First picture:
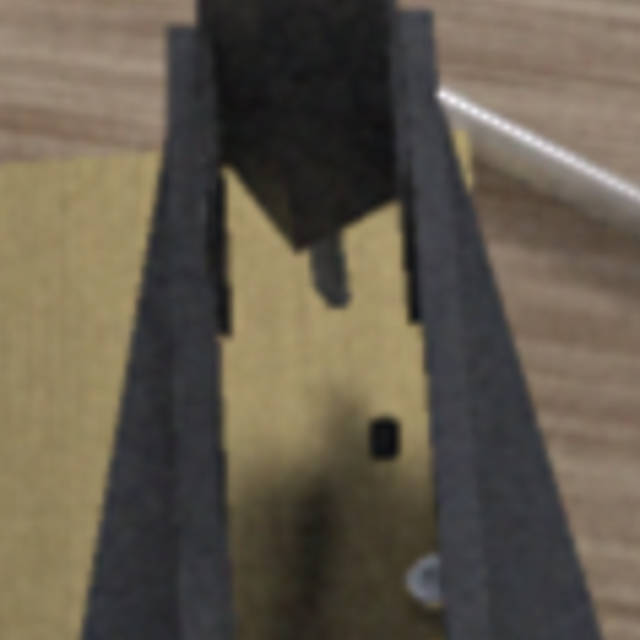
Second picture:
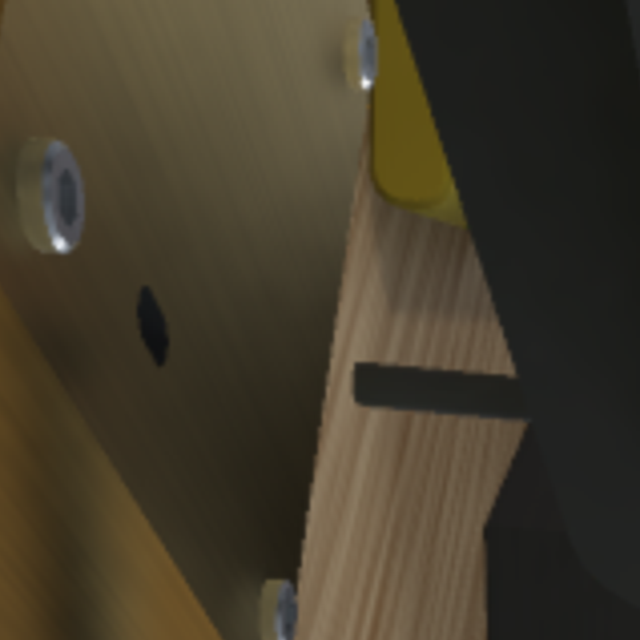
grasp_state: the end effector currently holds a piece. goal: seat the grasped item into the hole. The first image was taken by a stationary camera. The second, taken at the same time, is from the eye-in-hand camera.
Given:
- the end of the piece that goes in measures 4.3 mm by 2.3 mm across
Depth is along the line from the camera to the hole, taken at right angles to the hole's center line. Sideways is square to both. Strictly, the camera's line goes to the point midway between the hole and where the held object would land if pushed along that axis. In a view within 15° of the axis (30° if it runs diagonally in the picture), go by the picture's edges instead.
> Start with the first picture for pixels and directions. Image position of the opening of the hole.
(384, 438)

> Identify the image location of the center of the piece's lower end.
(332, 292)

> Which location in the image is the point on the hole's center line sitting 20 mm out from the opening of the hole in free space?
(371, 297)

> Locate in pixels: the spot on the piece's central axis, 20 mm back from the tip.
(310, 138)

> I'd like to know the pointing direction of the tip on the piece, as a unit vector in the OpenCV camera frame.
[0.05, 0.61, 0.79]

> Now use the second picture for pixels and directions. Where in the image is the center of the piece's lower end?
(359, 384)

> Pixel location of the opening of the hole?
(153, 326)

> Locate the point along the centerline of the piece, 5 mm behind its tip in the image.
(449, 392)

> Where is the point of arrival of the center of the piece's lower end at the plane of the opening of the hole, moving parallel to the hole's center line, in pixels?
(212, 370)

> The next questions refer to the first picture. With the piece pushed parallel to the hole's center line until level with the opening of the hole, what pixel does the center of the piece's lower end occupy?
(338, 349)

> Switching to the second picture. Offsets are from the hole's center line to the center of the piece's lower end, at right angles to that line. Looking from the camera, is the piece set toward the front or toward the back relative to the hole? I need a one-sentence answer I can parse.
It is set toward the back.

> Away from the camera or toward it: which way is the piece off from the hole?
away

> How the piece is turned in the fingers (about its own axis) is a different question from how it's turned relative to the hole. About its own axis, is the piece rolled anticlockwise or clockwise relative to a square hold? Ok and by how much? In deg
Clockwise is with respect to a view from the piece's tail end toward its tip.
28° anticlockwise

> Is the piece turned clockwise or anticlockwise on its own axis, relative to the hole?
anticlockwise

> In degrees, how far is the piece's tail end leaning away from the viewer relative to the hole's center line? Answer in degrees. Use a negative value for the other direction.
2

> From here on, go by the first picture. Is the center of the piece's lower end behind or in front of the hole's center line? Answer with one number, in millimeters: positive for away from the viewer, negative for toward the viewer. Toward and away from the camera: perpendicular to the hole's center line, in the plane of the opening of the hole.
9

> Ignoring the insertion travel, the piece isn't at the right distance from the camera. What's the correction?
Bring it closer to the camera.

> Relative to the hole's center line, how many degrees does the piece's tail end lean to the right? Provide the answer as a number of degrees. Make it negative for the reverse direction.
-1
